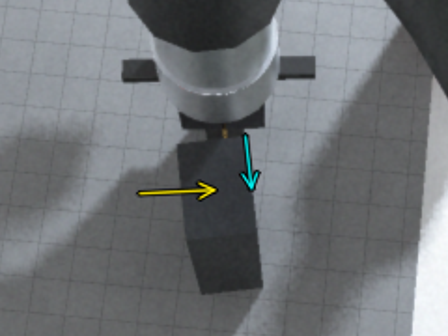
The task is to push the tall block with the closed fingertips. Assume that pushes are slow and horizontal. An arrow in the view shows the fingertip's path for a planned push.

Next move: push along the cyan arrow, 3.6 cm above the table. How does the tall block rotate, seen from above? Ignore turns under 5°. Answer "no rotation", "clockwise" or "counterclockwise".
clockwise
